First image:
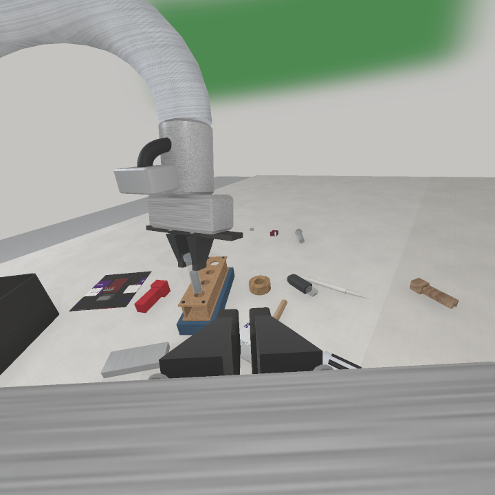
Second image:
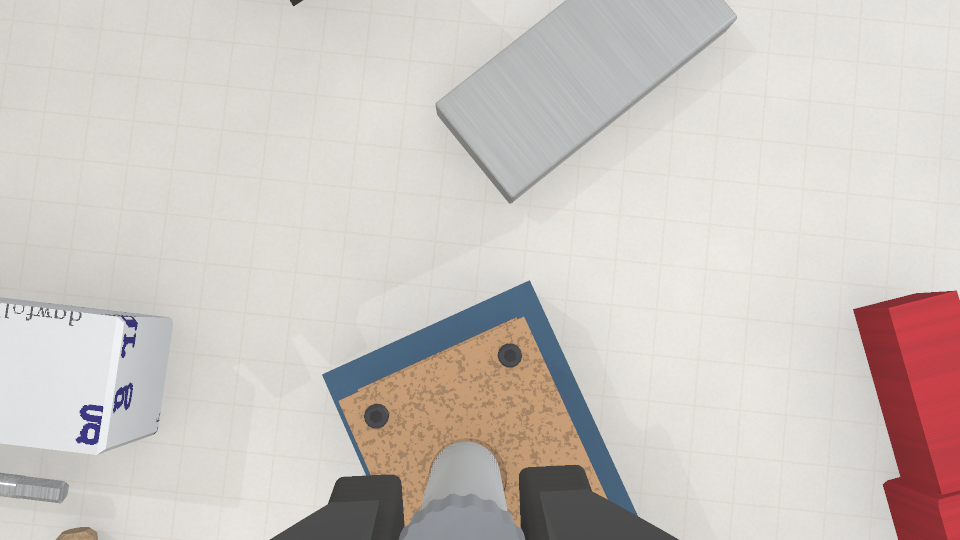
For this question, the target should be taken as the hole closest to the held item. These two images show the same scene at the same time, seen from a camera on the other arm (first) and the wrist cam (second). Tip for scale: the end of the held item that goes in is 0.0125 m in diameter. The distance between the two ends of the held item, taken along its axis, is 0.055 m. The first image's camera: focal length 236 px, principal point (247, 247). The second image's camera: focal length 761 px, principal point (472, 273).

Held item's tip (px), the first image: (198, 291)
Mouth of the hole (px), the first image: (199, 293)
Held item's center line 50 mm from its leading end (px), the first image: (190, 258)
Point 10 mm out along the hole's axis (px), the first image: (198, 287)
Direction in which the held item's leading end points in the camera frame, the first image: [0.11, 0.89, 0.44]
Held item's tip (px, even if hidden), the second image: (465, 475)
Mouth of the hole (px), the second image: (467, 477)
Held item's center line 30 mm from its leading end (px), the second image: (463, 518)
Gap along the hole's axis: 5.5 mm
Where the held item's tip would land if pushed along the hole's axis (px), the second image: (465, 469)
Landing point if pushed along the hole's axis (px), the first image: (199, 294)
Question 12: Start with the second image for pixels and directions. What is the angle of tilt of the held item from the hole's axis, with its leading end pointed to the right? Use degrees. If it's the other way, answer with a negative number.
0
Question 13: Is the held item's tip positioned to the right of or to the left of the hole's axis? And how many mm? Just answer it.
Left, 0.3 mm
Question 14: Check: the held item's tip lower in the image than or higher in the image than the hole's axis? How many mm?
Higher, 1.5 mm
